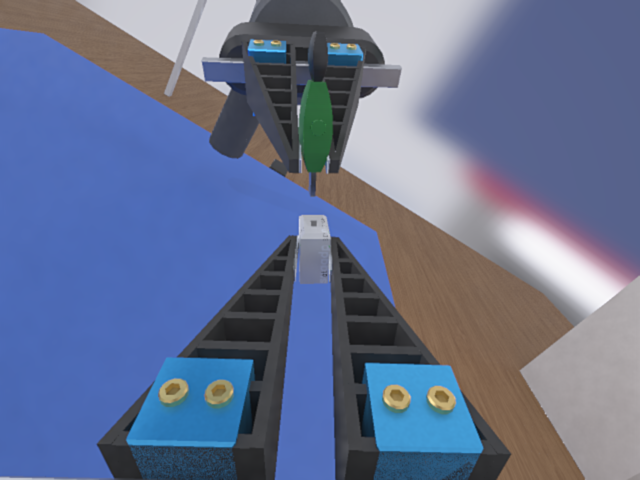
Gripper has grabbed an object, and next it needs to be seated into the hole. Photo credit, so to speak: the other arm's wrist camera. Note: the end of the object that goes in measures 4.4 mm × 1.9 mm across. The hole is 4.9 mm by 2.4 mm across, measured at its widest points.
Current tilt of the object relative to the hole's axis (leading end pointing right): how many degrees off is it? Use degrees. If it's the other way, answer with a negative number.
0

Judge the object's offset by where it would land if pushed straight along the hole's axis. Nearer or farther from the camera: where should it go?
nearer

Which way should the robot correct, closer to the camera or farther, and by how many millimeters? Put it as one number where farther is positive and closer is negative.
-2 mm

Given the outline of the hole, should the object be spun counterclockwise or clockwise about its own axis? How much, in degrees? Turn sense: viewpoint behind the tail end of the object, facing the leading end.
Hard to tell from this view: somewhere between 34 degrees clockwise and 5 degrees counterclockwise. I'd look again from closer, or from another side.

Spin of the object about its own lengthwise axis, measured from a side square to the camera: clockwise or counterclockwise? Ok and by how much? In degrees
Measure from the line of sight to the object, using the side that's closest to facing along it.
Hard to tell from this view: somewhere between 9 degrees clockwise and 30 degrees counterclockwise. A closer look or another angle would help.

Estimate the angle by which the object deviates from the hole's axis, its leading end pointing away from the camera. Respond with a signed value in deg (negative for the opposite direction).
-3

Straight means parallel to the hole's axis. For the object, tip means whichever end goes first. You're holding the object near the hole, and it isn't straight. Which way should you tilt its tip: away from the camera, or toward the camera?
away

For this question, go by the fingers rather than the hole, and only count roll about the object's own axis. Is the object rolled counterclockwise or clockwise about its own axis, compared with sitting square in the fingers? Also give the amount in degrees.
Unclear from this view: probably between 27 degrees clockwise and 11 degrees counterclockwise. I'd look again from closer, or from another side.

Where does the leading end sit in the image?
(311, 194)

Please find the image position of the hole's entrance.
(314, 223)

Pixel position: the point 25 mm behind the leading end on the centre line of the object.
(314, 123)

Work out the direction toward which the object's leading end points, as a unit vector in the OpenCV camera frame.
[-0.05, 0.87, 0.48]

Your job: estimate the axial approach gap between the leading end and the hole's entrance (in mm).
11

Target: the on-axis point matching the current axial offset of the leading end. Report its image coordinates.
(315, 196)

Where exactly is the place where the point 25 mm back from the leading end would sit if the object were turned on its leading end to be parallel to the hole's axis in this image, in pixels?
(314, 124)

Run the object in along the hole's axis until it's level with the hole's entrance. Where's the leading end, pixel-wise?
(311, 221)

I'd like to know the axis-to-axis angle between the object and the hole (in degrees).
3
